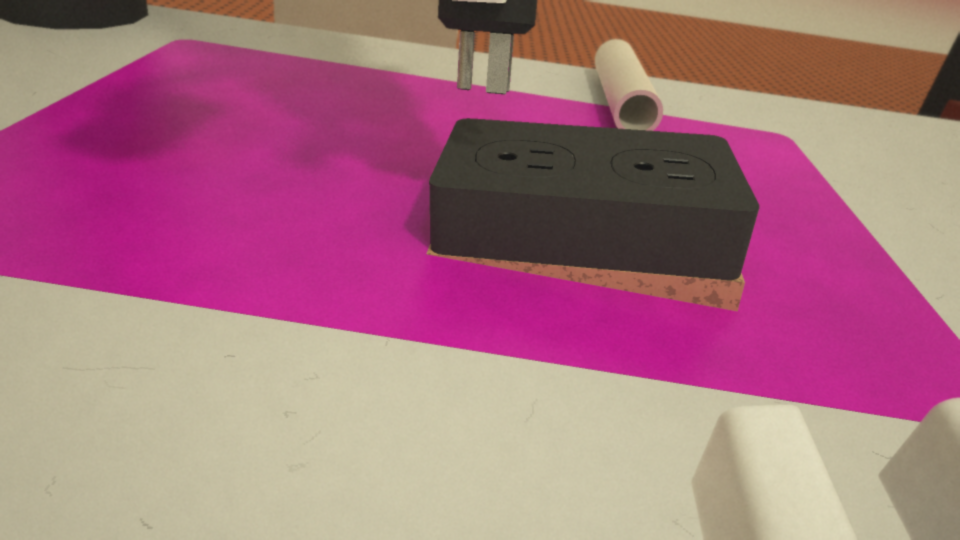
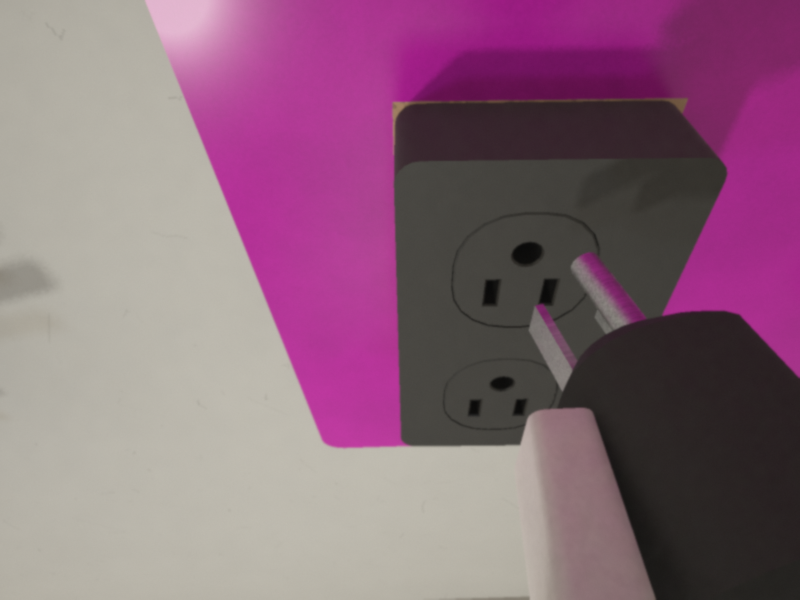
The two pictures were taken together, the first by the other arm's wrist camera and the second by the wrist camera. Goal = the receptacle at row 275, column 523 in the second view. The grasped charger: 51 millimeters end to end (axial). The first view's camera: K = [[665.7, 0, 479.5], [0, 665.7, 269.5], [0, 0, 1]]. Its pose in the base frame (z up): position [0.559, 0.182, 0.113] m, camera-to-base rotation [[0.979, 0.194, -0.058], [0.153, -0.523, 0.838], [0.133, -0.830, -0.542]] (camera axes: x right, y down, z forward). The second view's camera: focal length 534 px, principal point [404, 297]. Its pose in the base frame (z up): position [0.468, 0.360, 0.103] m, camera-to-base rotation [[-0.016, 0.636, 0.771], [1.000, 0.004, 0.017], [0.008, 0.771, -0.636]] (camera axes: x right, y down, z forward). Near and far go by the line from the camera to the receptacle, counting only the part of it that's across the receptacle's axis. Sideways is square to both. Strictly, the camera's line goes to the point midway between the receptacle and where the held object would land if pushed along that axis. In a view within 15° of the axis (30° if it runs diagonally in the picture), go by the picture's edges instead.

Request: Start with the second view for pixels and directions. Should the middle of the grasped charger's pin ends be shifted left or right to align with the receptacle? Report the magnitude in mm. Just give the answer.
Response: Left, 8.4 mm
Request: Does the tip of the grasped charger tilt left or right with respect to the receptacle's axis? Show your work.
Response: Tip at [575, 288]
30 mm back along its center line: [682, 445]
If it were straight, that would be at [630, 449]
The difference has a component of 53.0 px right
At about 8.31 px/mm, that's 53.0 / 8.31 = 6.4 mm
Its back end leans asin(6.4 / 30) = 12° that way, so its tip points left
Answer: Left
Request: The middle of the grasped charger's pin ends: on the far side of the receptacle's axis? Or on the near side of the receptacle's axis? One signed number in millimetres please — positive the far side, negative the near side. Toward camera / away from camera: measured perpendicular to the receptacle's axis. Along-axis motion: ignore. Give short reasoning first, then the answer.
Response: The second view: tip at [575, 288], receptacle at [523, 275]
The first view: tip at [482, 91], receptacle at [525, 157]
Let g be the gap along the axis, d the offset away from the second view's camera, and s the offset to the right in the second view
s ≈ 8.4 mm
In the second view it looks 4.1 mm out along the axis: 0.69 g + 0.72 d - 0.04 s = 4.1
In the first view it looks -15.2 mm across the axis (right is positive): 0.95 d - 0.32 s = -15.2
Solving: g = 20.2 mm, d = -13.2 mm
Answer: -13.2
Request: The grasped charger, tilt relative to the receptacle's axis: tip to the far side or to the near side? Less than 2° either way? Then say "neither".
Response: Near side
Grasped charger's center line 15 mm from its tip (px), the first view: [485, 41]
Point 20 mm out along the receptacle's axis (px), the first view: [529, 98]
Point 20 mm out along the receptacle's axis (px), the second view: [541, 346]
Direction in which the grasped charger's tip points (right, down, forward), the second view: [-0.24, -0.69, 0.68]
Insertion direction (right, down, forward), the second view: [-0.01, -0.70, 0.72]
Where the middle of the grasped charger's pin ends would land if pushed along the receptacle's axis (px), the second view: [550, 217]
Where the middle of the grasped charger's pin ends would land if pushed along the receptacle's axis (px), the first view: [480, 150]
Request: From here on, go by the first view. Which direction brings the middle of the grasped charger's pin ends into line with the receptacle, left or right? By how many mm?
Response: Right, 15.0 mm
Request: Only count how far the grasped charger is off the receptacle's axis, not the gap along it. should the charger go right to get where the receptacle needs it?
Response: yes
